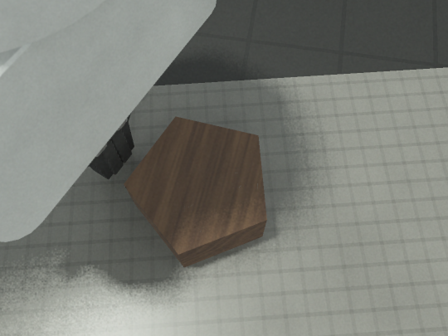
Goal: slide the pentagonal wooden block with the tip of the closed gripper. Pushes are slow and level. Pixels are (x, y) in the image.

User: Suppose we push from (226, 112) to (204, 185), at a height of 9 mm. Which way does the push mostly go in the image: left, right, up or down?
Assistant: down

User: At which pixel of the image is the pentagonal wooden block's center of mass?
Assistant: (202, 190)

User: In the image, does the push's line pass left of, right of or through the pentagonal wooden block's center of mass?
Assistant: Through it

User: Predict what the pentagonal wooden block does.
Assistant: It slides along with almost no turn.
